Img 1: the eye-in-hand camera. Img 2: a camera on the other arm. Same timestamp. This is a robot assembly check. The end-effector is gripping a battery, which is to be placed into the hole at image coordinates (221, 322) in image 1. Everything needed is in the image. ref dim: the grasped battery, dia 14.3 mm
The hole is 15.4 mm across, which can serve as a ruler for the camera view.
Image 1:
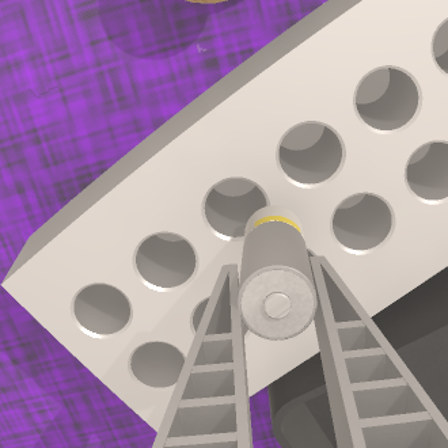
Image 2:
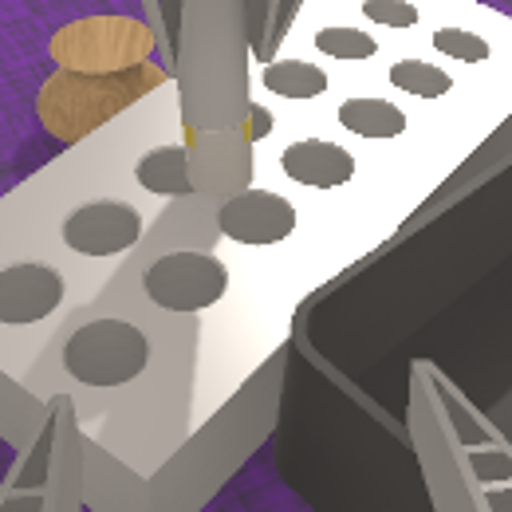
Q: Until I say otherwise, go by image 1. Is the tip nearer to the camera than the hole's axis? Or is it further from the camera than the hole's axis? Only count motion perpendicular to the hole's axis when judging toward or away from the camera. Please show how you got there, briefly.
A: Image 1: tip at [273, 233], hole at [221, 322]
Image 2: tip at [221, 177], hole at [185, 277]
Let g be the gap along the axis, d the offset away from image 1's camera, and s the offset to the right in image 1
s ≈ 15.2 mm
In image 1 it looks -21.8 mm out along the axis: 0.51 g + 0.86 d - 0.07 s = -21.8
In image 2 it looks 21.7 mm out along the axis: 0.66 g - 0.72 d + 0.2 s = 21.7
Solving: g = 1.2 mm, d = -24.8 mm
Answer: Nearer

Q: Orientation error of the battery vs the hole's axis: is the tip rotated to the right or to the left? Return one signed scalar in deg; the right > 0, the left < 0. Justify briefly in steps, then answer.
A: Tip at [273, 233]
50 mm back along its center line: [277, 304]
If it were straight, that would be at [293, 341]
The difference has a component of 14.0 px to the left
At about 5.55 px/mm, that's 14.0 / 5.55 = 2.5 mm
Its back end leans asin(2.5 / 50) = 3° that way, so its tip points to the right
Answer: 3

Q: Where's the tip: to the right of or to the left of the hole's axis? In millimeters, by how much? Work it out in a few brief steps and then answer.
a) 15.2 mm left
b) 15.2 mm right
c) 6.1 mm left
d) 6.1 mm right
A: Tip at [273, 233], hole at [221, 322]
Gap along the axis ≈ 1.2 mm
Pushed straight in, it lands at [273, 231]
Its miss has a component of 59.3 px to the right
Scale that way ≈ 3.9 px/mm
Offset = 59.3 / 3.9 = 15.2 mm
Answer: b

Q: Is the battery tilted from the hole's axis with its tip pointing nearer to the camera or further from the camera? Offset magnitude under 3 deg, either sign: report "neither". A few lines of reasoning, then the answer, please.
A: If it were straight, the battery would be seen about 23° from end-on
It's seen about 15° from end-on
Its back end leans 23 - 15 = 8° nearer to the camera, so its tip points further from the camera
Answer: Further
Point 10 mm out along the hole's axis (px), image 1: [221, 342]
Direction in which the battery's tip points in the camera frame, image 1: [-0.01, -0.35, 0.94]
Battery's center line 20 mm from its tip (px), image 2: [214, 97]
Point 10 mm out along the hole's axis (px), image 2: [184, 242]
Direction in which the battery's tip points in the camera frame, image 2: [0.06, 0.63, 0.77]
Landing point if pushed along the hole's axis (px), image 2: [221, 181]

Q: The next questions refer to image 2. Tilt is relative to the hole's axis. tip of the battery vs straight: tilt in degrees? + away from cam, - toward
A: -7°
